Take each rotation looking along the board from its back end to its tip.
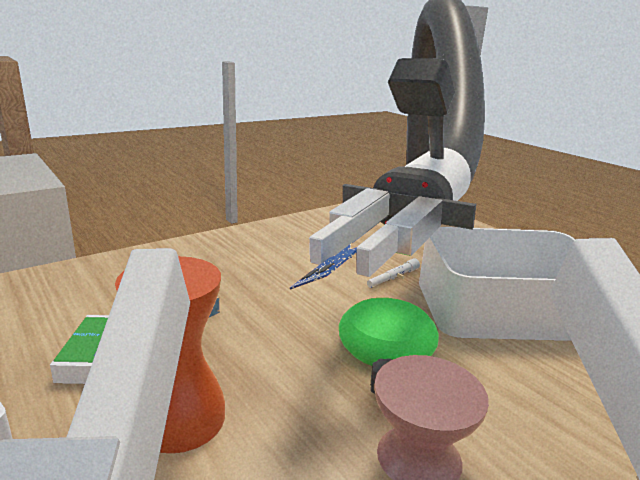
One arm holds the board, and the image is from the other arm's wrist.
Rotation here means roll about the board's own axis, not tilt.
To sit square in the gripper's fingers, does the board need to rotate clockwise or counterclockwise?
counterclockwise
